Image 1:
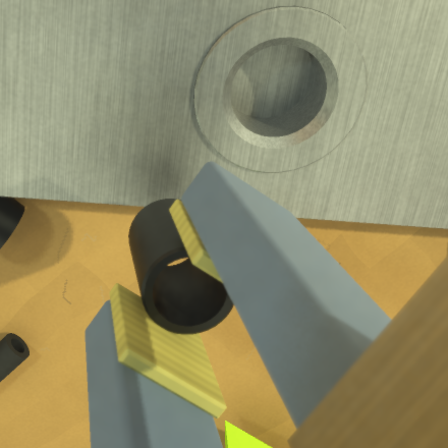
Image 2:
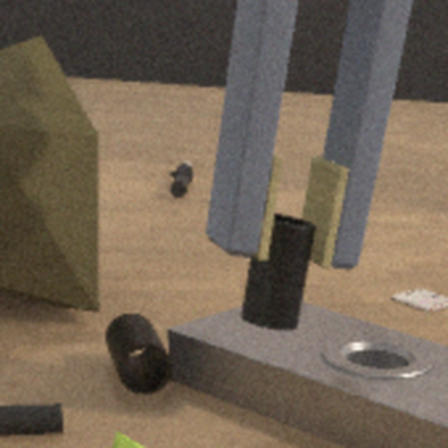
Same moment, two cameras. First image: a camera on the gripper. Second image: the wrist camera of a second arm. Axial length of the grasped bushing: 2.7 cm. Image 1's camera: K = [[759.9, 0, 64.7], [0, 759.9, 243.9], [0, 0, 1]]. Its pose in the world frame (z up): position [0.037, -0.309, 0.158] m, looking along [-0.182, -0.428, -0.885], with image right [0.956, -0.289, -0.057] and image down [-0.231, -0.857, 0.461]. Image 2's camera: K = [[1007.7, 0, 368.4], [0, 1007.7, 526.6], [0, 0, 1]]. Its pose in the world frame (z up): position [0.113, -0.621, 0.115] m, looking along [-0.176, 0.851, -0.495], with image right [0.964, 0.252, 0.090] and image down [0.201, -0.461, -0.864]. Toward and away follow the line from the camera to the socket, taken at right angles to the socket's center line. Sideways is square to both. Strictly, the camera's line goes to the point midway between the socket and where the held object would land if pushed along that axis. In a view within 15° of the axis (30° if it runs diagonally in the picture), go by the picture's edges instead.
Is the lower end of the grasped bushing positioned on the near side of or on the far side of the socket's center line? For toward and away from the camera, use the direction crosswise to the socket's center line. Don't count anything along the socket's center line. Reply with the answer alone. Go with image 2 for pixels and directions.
Near side
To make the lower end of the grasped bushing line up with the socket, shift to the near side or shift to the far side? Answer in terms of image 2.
Far side
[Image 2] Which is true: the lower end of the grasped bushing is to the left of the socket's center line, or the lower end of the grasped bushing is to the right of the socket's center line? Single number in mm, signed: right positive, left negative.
-30.1
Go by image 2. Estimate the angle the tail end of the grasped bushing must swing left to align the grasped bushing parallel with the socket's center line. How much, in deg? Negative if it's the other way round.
+7
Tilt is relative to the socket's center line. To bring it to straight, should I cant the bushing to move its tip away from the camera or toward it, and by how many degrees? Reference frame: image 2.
Tip away from the camera, 5°
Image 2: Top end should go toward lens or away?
toward
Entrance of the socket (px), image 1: (280, 94)
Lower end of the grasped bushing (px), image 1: (168, 236)
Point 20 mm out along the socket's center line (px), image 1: (303, 130)
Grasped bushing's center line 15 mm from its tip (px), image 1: (179, 265)
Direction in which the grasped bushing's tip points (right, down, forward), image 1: [0.00, -0.34, 0.94]
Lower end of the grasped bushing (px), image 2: (269, 321)
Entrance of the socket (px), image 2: (377, 354)
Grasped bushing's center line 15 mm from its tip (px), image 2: (279, 265)
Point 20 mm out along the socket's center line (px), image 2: (384, 284)
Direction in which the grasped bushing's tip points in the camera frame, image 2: [-0.21, 0.89, 0.41]
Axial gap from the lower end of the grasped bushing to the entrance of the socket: 10.5 mm
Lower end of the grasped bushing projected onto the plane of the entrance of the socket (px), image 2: (267, 359)
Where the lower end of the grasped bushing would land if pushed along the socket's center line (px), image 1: (165, 213)
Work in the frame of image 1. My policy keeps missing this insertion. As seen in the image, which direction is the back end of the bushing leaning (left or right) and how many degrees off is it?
Right, 6 degrees
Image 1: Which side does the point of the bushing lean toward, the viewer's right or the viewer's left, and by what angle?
The viewer's left, 6°
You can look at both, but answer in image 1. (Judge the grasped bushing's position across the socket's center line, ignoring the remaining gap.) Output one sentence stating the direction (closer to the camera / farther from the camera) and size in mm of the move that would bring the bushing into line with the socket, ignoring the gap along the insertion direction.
Move it 15.4 mm closer to the camera.
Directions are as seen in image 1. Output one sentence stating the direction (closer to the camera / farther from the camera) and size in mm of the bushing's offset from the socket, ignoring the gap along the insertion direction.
The bushing is 15.4 mm farther from the camera.
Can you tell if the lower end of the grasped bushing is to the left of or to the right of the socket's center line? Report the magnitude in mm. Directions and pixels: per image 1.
27.9 mm left
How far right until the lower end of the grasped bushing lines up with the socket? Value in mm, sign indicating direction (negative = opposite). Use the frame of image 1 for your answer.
+27.9
